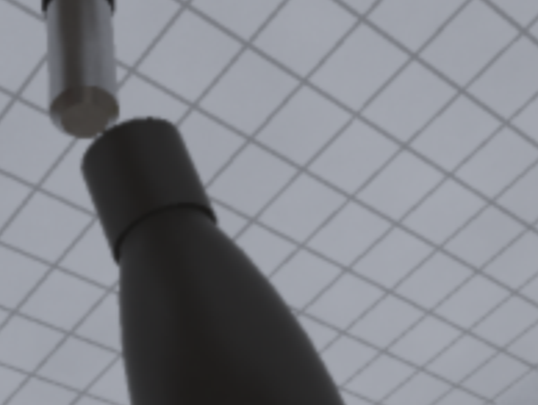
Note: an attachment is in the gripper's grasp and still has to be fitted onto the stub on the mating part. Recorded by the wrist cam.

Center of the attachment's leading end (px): (131, 154)
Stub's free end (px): (84, 120)
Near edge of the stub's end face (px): (83, 103)
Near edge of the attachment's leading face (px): (130, 117)
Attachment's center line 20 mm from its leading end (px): (172, 257)
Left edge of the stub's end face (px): (61, 122)
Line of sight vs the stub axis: 44 deg
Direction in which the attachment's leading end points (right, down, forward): [-0.30, -0.86, 0.42]
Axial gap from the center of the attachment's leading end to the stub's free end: 12 mm
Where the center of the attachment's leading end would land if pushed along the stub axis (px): (126, 98)
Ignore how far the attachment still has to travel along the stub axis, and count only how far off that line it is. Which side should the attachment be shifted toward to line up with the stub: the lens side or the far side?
the far side
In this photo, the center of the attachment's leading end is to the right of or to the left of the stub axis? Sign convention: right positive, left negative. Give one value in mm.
7
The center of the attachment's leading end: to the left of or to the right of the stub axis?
Right
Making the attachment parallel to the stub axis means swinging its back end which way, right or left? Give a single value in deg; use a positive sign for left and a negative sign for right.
14
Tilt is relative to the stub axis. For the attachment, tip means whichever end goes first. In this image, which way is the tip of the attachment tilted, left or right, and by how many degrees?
Left, 14 degrees
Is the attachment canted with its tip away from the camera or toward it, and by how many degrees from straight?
Tip toward the camera, 5°
